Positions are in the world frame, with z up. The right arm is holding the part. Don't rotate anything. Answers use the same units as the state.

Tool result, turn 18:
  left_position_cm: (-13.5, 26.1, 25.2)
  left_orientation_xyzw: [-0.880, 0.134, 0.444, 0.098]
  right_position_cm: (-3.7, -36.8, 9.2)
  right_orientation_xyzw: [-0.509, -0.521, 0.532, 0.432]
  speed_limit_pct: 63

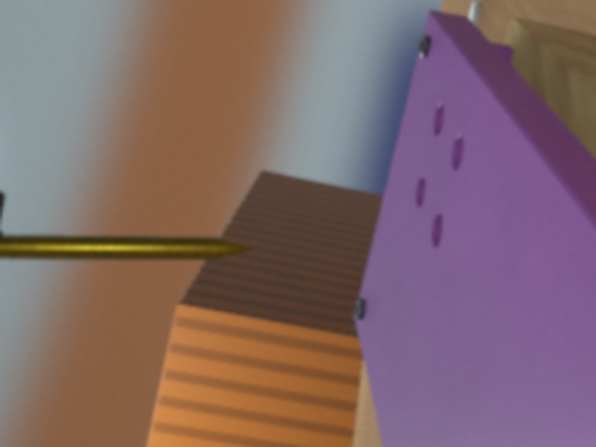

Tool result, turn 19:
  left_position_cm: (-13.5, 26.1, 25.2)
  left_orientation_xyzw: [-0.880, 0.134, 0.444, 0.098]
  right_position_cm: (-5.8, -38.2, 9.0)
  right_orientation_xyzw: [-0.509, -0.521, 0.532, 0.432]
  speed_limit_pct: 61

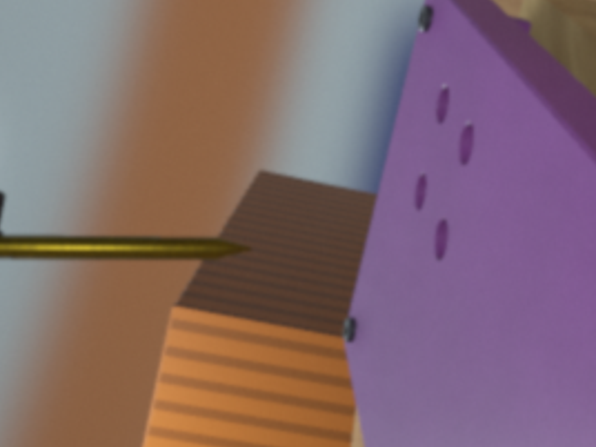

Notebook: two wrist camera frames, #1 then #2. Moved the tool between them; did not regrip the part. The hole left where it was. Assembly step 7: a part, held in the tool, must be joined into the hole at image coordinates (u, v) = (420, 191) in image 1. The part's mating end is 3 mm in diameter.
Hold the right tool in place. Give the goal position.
(-5.8, -38.2, 9.0)
